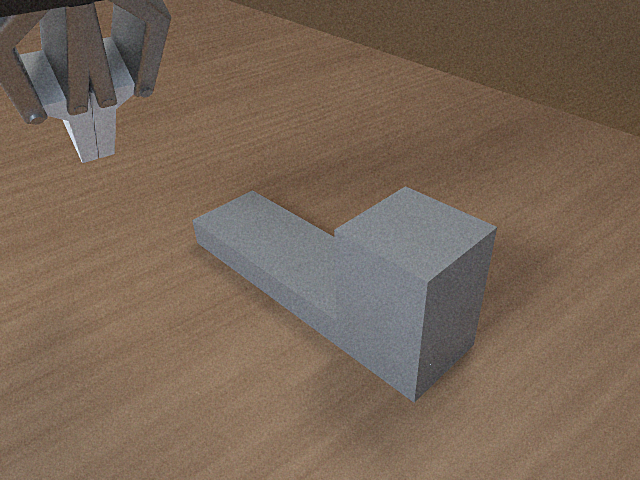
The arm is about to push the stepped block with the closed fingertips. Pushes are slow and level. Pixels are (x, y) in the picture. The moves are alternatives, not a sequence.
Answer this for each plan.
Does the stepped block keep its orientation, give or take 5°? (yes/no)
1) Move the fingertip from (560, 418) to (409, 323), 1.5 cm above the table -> yes
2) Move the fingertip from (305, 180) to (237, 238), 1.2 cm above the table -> no
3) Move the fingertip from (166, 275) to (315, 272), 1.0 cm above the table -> no
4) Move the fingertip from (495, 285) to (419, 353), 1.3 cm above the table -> no
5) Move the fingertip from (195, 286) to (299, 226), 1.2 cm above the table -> no
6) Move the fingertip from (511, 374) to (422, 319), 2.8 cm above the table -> yes
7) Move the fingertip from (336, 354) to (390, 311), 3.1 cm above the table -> no
